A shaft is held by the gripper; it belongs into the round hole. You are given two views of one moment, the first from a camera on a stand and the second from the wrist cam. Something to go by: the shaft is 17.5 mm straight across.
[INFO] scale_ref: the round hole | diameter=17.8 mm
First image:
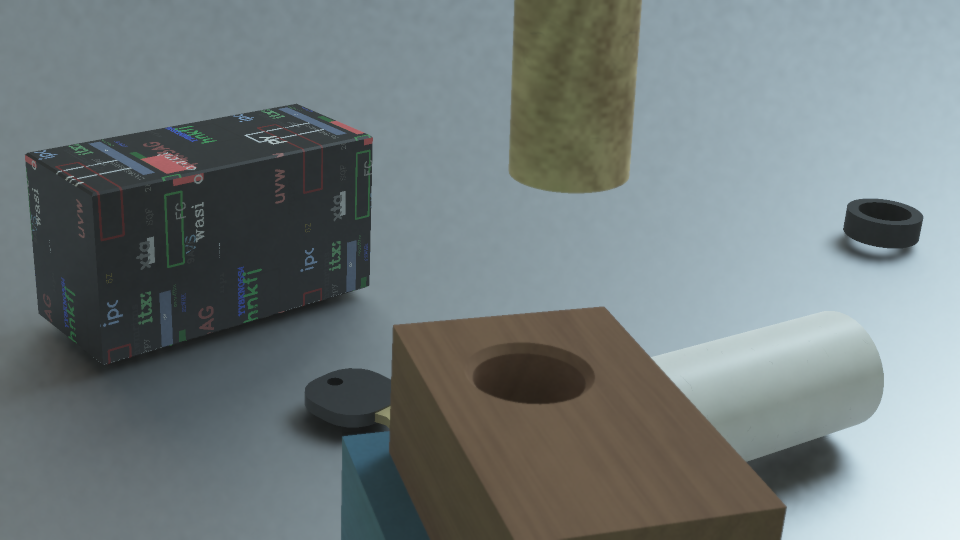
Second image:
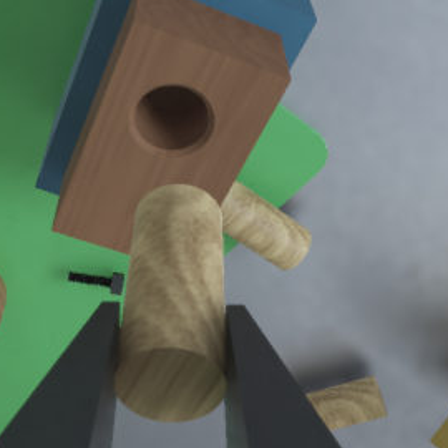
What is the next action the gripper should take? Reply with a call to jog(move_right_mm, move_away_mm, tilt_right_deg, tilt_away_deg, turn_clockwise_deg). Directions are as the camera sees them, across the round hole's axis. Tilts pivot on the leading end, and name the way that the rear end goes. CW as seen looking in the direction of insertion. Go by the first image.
jog(-3.5, 0.7, 2, 0, 0)
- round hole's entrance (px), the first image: [529, 371]
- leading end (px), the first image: [568, 172]
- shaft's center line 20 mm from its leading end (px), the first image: [576, 36]
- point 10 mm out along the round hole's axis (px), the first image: [534, 314]
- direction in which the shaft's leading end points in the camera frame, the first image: [-0.02, 0.92, 0.40]
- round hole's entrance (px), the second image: [171, 121]
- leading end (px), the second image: [178, 219]
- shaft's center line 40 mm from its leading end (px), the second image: [170, 374]
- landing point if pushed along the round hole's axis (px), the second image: [179, 132]
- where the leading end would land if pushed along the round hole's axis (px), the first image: [551, 375]
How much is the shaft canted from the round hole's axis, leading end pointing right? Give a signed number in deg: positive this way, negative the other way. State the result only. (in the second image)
1
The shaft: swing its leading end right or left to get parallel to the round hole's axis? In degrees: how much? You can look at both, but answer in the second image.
left, 1°
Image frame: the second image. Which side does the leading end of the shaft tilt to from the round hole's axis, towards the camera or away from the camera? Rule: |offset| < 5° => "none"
none
